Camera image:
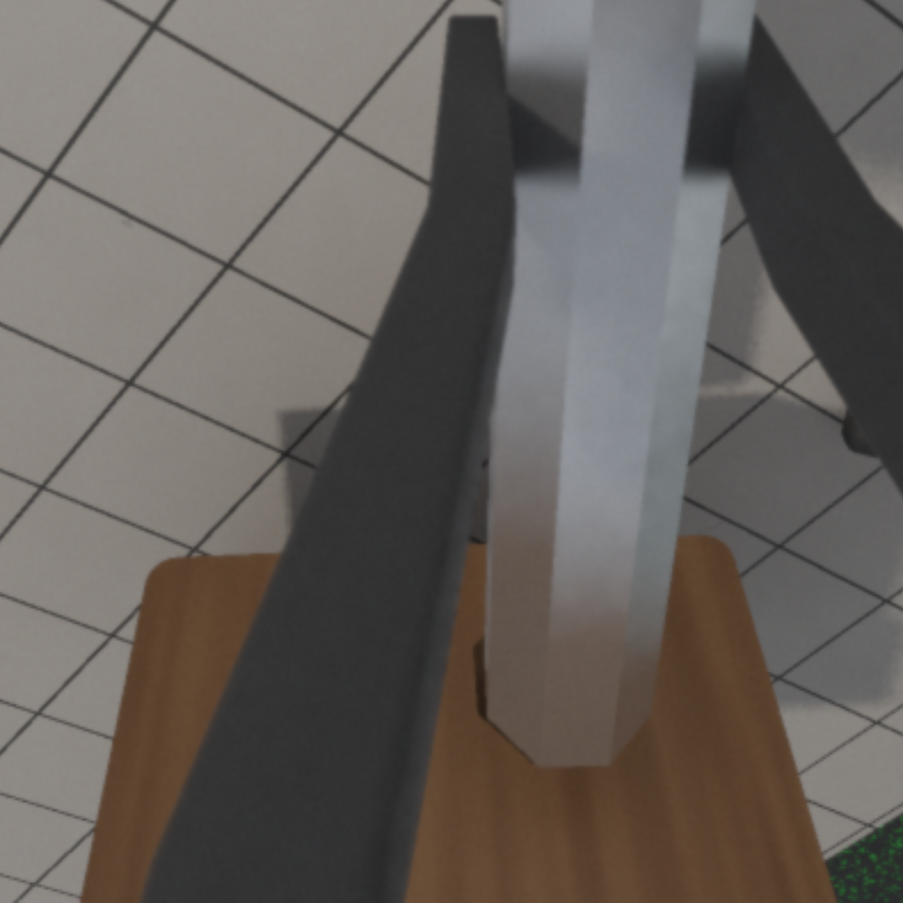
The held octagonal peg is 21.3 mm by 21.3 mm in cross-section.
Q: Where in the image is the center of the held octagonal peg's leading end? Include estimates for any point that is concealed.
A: (565, 687)
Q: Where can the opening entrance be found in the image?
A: (556, 675)
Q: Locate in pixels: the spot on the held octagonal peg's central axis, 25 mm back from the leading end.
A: (575, 566)
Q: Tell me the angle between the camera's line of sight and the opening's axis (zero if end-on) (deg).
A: 31
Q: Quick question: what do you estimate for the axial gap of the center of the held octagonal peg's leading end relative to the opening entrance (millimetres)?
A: 8.4
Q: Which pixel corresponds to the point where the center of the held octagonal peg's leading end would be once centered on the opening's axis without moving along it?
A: (559, 639)
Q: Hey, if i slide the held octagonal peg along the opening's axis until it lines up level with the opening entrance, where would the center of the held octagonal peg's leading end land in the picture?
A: (561, 724)
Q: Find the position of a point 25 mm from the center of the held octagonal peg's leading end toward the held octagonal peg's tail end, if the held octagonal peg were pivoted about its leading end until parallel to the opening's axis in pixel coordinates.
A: (575, 568)
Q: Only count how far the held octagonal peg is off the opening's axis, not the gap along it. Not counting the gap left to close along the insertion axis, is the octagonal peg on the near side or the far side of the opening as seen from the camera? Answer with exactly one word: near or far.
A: near
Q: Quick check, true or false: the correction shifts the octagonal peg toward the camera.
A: False
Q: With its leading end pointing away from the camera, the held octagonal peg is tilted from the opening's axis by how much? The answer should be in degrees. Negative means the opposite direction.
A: -1
